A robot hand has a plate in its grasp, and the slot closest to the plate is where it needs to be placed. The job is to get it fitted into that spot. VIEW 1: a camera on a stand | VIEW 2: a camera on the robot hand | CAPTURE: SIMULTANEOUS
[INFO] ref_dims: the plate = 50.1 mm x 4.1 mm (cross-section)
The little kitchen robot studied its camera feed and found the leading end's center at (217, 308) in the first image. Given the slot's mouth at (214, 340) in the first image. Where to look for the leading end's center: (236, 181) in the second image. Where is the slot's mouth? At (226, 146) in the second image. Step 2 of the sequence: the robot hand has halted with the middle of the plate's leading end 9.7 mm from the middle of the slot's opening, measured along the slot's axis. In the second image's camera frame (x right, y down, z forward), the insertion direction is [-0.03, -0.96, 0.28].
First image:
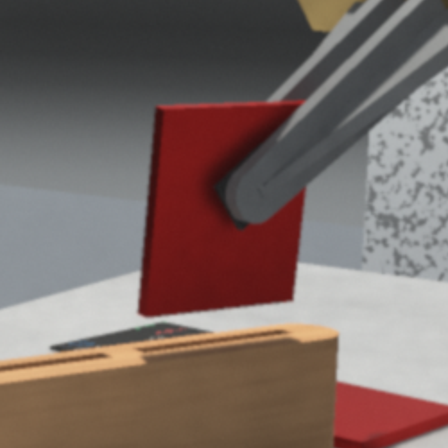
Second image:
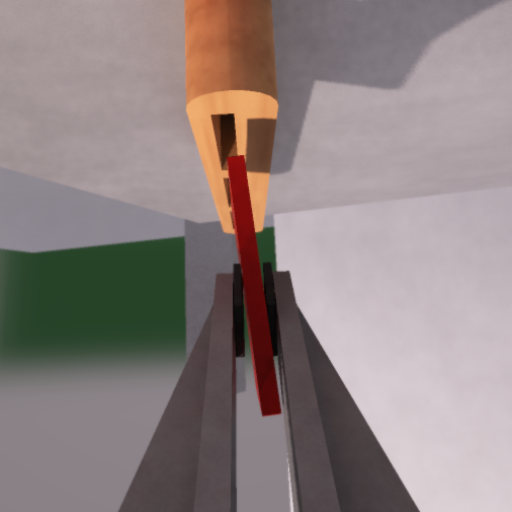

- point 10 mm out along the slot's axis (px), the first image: (216, 305)
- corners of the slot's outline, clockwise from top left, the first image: (132, 348), (280, 329), (293, 333), (144, 352)
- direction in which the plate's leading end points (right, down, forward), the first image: [-0.09, 0.95, 0.30]
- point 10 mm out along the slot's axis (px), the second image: (228, 181)
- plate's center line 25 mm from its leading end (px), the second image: (249, 272)
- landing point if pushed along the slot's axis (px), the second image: (234, 147)
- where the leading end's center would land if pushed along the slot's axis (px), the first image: (215, 342)
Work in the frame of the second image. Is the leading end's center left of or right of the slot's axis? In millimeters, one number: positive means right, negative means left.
2.2
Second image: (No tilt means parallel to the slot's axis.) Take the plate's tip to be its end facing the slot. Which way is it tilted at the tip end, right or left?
left
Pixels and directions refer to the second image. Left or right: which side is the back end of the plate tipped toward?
Right
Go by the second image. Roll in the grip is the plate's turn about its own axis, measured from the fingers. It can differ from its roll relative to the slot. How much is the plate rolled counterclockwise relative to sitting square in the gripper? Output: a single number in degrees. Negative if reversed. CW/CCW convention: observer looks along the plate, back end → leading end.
-1
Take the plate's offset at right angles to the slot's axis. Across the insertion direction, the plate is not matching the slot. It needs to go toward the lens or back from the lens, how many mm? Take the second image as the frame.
Toward the lens, 1.3 mm.
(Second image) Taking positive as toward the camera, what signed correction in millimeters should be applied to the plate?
+1.3 mm
